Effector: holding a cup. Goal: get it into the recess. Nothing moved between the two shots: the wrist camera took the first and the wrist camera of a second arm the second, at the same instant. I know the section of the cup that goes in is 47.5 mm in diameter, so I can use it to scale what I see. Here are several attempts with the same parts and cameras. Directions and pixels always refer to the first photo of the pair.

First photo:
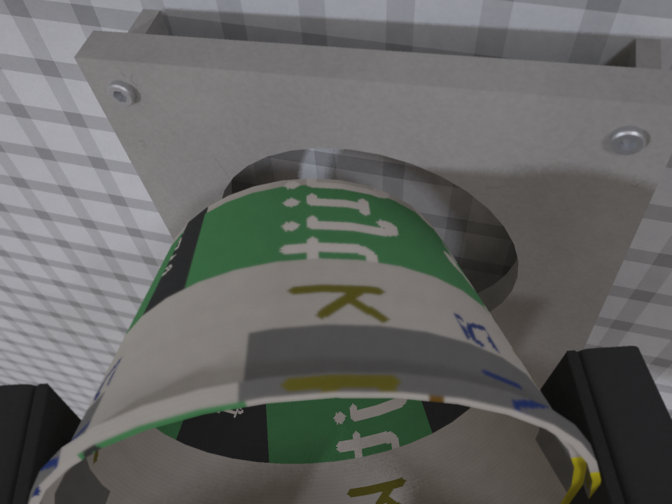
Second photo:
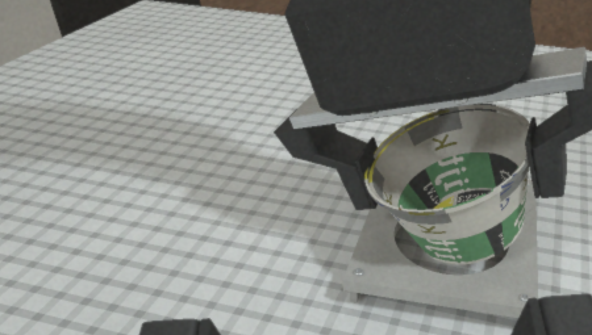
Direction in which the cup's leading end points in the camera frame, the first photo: [-0.07, -0.74, 0.67]

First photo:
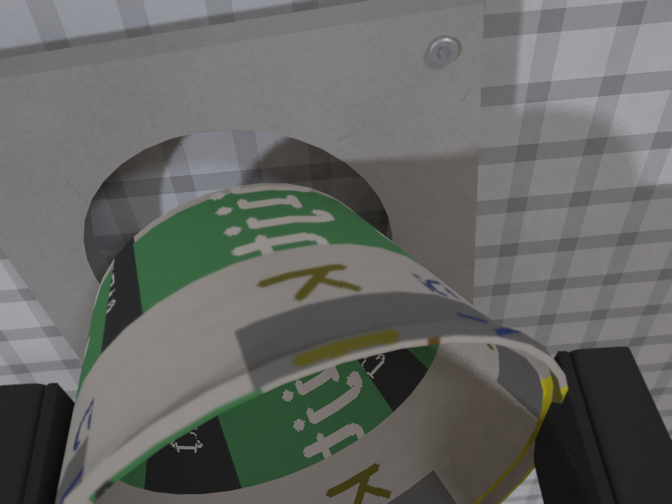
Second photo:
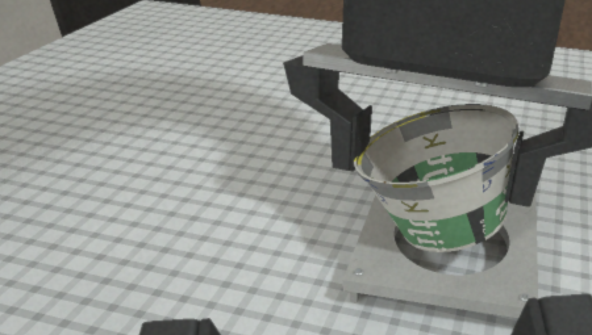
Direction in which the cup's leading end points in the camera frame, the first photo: [-0.37, -0.66, 0.66]

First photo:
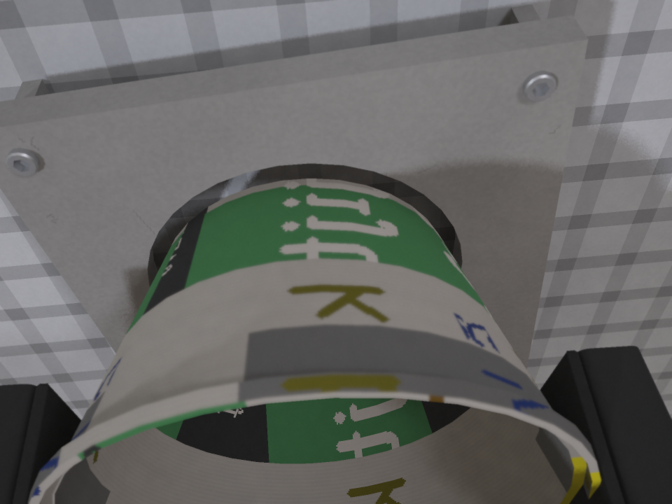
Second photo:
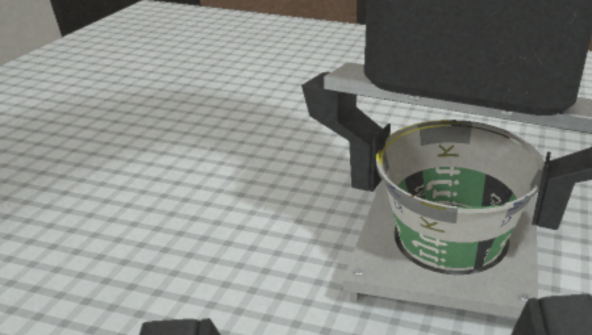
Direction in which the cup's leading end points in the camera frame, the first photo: [-0.07, -0.74, 0.67]

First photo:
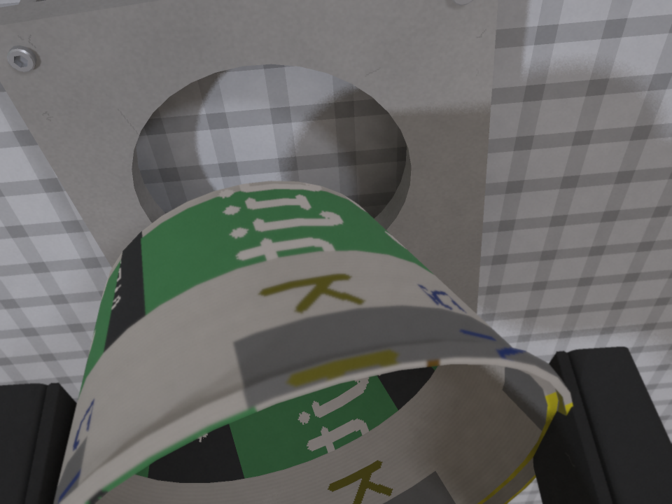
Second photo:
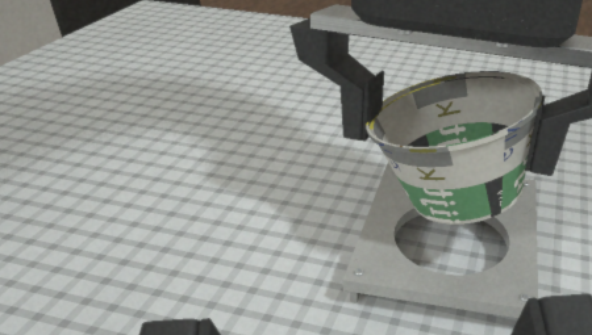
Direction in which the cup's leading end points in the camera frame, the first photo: [-0.32, -0.70, 0.64]
